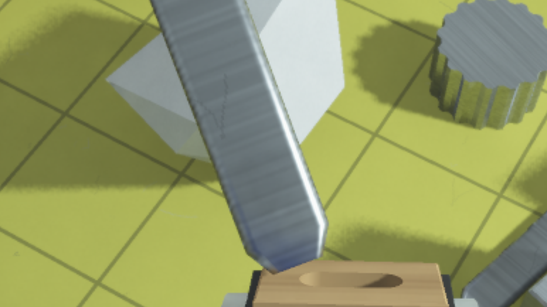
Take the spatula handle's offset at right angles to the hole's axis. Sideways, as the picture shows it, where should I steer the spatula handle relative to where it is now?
Further right
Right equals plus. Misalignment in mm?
-7.4 mm
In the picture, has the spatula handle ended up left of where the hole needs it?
Yes
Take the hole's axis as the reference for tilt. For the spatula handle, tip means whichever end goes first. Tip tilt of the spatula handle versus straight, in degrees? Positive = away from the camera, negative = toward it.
-18°
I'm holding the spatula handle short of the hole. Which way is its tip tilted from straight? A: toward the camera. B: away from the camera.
A
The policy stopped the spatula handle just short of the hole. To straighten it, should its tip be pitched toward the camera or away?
Its tip should be pitched away from the camera.
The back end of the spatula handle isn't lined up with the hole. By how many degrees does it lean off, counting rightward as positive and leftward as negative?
-22°
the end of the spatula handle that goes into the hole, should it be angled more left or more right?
left
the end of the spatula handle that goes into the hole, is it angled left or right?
right
